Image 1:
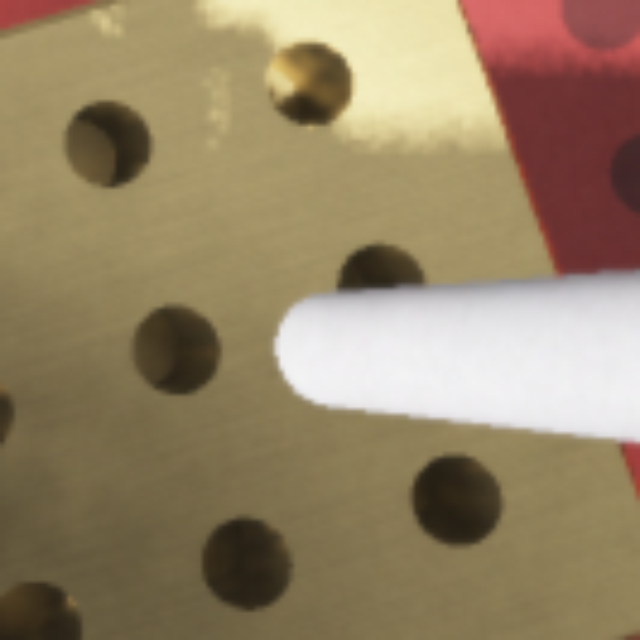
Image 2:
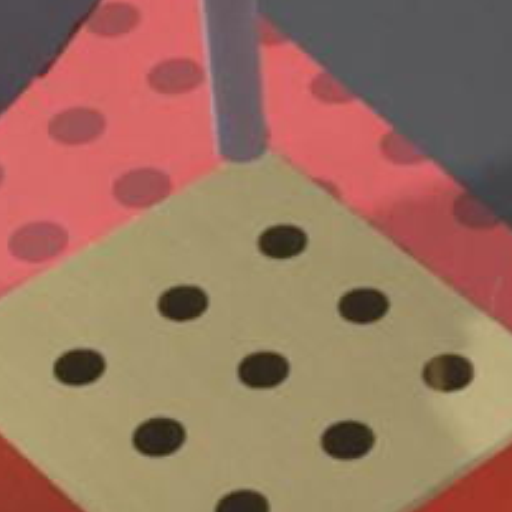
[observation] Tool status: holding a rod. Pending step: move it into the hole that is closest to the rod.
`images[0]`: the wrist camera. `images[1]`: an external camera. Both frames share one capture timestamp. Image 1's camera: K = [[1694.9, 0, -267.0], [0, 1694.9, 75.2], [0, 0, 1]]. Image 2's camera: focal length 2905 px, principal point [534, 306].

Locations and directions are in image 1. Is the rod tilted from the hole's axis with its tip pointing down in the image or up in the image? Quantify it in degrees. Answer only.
down, 1°

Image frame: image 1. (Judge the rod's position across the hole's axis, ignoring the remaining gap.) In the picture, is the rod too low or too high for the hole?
It's too high in the picture.
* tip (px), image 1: [333, 349]
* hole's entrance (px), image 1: [176, 350]
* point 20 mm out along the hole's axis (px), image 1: [239, 356]
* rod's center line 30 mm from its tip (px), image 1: [587, 354]
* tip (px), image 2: [241, 145]
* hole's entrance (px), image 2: [263, 369]
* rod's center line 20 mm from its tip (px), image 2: [230, 26]
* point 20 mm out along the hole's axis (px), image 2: [250, 265]
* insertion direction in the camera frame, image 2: [0.02, 0.71, 0.71]
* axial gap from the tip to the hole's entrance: 41.1 mm
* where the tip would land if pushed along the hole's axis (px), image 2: [269, 367]
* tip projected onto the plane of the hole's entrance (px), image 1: [175, 338]
